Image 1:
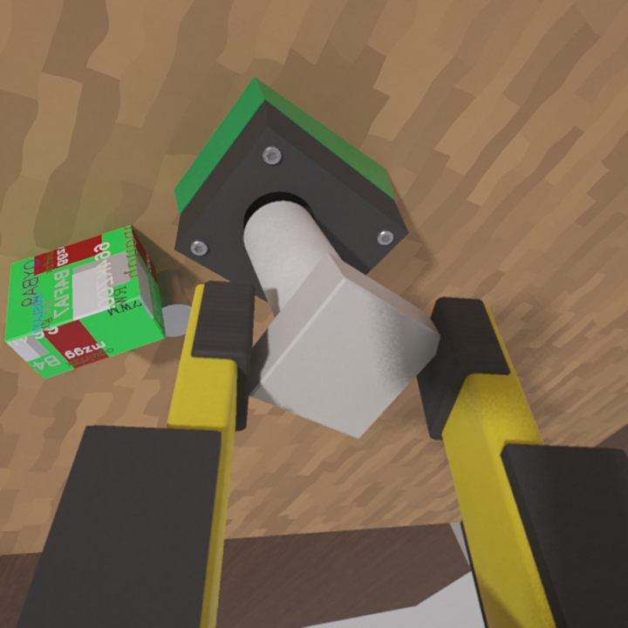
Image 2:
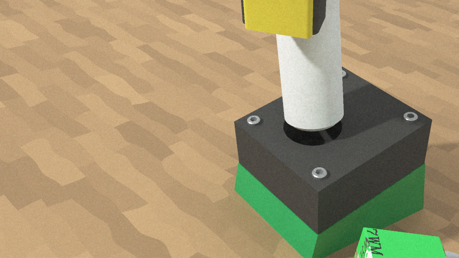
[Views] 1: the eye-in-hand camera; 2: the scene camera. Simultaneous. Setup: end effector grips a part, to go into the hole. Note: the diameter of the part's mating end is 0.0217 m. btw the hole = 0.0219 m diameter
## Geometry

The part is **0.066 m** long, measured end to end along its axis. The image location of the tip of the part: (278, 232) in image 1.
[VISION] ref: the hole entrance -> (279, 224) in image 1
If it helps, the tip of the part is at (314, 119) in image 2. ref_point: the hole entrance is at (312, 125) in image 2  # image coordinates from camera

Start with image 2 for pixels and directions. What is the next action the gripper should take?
Swing the part's rear end 3.5° to the right and 11.3° nearer to the camera, pivoting on its tip. Shift the part 1 mm to the left and 1 mm further from the camera. Then guide it straight in.
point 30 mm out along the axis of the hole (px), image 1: (285, 282)
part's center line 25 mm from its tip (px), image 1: (300, 272)
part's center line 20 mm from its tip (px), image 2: (310, 69)
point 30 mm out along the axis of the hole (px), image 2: (312, 59)
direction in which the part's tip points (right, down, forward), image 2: [0.14, 0.87, 0.48]
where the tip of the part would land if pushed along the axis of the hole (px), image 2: (314, 127)
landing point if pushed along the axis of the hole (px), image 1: (277, 226)
